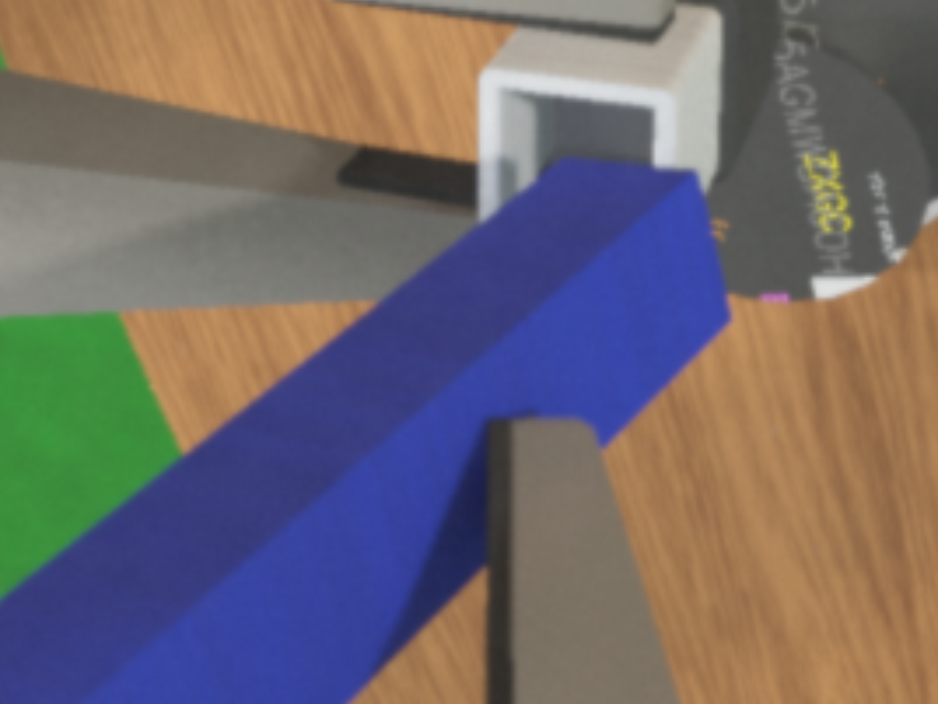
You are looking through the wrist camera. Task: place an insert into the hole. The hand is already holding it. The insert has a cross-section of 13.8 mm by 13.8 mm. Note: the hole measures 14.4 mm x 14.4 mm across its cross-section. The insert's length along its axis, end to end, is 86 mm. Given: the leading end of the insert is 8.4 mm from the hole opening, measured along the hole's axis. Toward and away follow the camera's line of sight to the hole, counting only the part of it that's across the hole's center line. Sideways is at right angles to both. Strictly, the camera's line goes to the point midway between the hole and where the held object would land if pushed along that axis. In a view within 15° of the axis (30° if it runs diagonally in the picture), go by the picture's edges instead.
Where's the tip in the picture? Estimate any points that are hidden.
(650, 234)

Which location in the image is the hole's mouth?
(575, 172)

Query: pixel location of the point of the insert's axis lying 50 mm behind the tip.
(234, 602)

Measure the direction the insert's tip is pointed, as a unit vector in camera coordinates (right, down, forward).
[0.58, -0.34, 0.74]

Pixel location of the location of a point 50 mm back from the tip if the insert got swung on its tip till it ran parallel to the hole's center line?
(459, 616)

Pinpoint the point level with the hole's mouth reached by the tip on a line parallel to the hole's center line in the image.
(672, 190)

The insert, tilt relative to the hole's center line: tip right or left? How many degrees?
Right, 15°

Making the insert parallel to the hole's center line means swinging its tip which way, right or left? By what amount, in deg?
Left, 15°

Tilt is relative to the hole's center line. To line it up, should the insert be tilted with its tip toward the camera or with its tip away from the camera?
Tilt it 14° with its tip away from the camera.

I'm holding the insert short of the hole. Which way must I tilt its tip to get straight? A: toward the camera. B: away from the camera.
B

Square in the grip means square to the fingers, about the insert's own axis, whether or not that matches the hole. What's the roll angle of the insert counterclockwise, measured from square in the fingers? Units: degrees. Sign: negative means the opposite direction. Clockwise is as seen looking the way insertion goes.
+15

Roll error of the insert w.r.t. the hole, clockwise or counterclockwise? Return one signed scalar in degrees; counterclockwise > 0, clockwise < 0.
+14

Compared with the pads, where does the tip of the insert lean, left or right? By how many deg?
Right, 37°

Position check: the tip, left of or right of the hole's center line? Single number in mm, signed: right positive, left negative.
+8.3

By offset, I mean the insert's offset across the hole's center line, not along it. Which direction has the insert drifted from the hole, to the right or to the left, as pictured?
It has drifted to the right.
